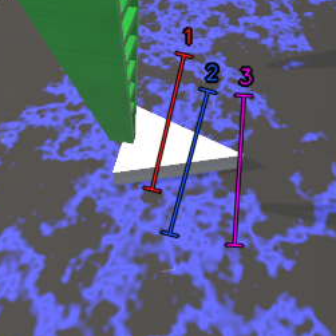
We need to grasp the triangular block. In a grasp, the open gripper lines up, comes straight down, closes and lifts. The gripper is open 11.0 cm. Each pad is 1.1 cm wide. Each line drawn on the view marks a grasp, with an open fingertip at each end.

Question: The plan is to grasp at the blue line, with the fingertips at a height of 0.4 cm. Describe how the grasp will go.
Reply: It's held firmly, and lifts cleanly.
